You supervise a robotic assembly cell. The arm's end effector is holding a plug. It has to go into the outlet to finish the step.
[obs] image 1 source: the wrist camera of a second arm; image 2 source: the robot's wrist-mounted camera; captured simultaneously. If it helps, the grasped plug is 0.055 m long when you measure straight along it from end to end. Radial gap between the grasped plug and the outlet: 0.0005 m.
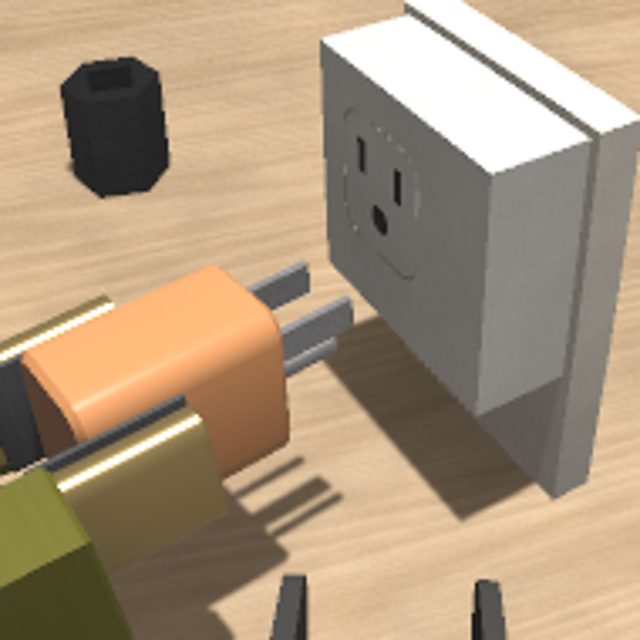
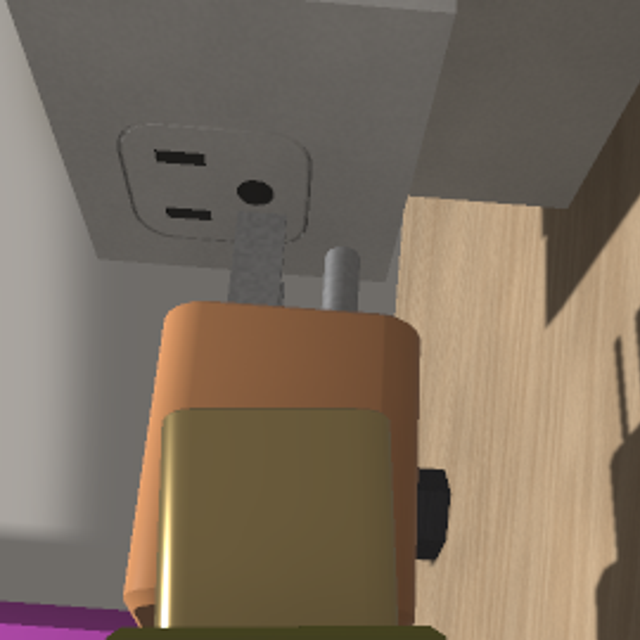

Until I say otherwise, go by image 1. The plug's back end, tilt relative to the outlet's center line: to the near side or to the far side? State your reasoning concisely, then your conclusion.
If it were straight, the plug would be seen about 69° from end-on
It's seen about 63° from end-on
Its back end leans 69 - 63 = 6° to the near side, so its tip points to the far side
Answer: near side
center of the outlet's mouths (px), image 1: (379, 194)
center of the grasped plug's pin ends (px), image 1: (330, 315)
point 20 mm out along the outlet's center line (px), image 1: (283, 228)
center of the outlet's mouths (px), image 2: (217, 190)
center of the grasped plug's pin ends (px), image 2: (300, 253)
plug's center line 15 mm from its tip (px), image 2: (292, 345)
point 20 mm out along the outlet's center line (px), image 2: (205, 307)
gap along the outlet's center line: 17.0 mm
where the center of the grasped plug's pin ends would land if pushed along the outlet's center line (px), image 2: (308, 145)
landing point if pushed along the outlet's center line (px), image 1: (410, 283)

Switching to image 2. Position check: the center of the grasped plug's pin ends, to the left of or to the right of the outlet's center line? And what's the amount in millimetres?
12.8 mm right
